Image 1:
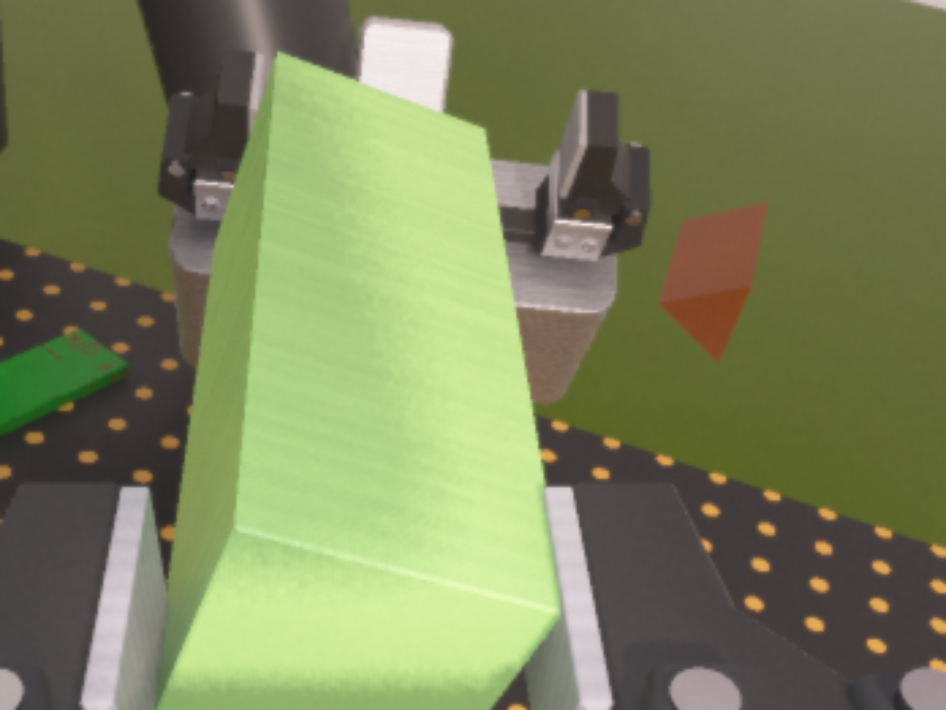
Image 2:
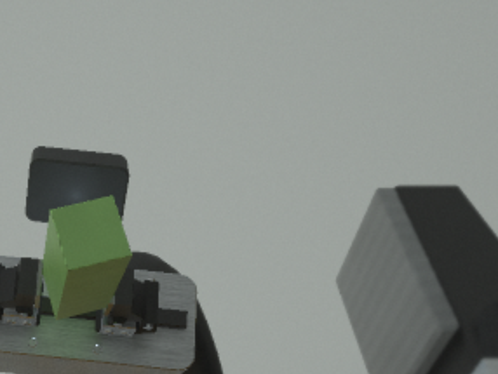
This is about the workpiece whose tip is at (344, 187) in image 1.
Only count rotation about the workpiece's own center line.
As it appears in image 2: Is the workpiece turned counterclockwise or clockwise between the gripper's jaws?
counterclockwise

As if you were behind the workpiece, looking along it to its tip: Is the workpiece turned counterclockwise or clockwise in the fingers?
clockwise

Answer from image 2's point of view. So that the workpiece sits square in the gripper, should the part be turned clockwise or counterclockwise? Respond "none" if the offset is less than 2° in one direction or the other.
clockwise

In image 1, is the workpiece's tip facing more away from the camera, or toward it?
away

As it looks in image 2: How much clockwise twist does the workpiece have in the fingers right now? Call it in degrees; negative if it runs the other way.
-21
